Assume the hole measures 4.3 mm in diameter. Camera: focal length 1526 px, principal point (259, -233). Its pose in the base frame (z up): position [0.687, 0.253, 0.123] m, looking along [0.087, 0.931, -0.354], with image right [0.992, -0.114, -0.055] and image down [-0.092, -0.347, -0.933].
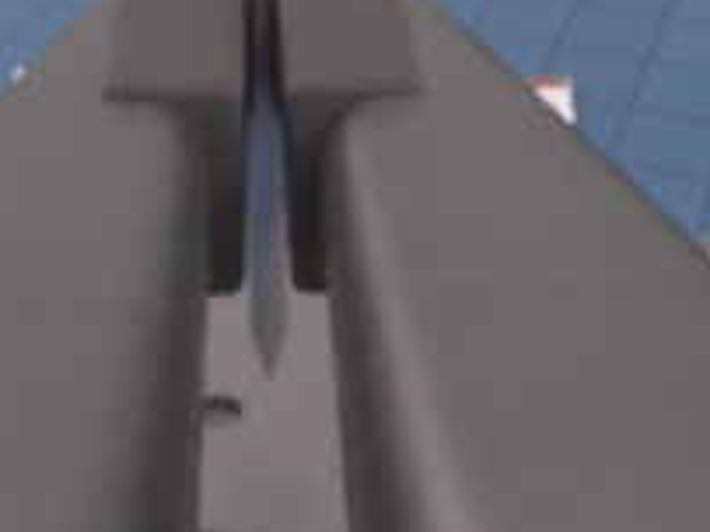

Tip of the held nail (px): (269, 378)
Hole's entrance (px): (218, 410)
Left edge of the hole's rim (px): (193, 411)
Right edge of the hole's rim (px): (243, 410)
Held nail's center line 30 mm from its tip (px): (262, 44)
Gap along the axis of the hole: 4.6 mm
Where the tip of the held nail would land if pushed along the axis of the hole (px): (270, 425)
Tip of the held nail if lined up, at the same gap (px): (216, 364)
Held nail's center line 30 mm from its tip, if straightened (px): (262, 44)
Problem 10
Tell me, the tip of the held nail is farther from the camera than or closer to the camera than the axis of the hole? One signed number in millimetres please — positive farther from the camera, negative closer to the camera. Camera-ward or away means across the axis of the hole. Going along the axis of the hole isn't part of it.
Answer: -2.2
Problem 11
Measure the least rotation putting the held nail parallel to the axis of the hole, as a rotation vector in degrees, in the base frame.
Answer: [0, 0, 0]
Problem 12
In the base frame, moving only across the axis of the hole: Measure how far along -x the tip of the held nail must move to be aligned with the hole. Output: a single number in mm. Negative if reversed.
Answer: 4.2
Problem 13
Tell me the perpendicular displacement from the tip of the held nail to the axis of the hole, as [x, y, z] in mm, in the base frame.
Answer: [-4.2, 2.5, -0.1]
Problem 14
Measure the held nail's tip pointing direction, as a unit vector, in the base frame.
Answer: [-0.05, -0.12, -0.99]
